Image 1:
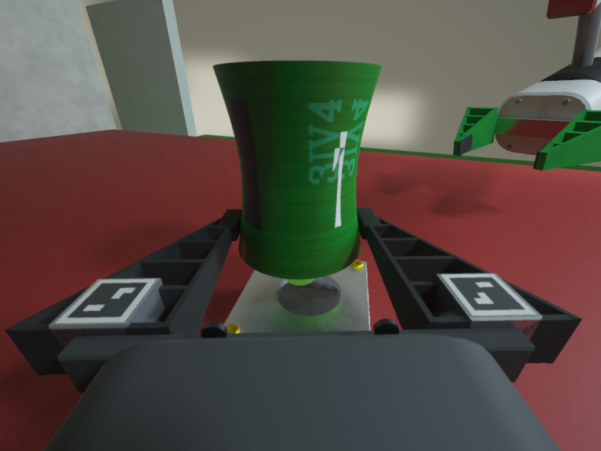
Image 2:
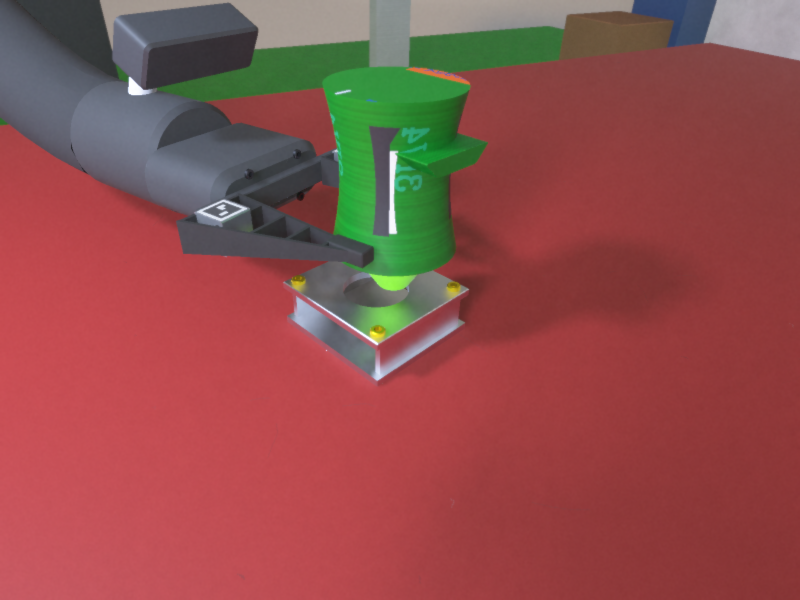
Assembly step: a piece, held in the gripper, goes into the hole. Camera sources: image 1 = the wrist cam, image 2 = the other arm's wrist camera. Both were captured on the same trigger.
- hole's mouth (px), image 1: [308, 291]
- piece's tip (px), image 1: [300, 275]
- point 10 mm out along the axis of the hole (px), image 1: [308, 275]
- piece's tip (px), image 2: [393, 281]
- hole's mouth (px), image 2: [376, 288]
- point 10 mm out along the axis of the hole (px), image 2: [376, 270]
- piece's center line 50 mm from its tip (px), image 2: [394, 184]
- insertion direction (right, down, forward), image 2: [-0.03, 0.82, 0.57]
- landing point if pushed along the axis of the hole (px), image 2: [393, 289]
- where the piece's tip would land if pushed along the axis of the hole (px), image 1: [300, 282]

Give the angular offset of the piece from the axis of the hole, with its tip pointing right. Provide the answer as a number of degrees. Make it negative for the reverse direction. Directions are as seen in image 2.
0

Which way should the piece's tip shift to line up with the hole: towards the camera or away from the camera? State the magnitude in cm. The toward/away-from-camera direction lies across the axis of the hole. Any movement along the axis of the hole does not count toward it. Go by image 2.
away, 0.06 cm

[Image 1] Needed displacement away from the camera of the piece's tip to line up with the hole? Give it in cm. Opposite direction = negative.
-0.72

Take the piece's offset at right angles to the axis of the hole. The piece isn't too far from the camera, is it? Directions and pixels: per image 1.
Yes, it is.

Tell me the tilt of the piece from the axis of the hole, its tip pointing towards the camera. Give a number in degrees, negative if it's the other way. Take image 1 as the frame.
0
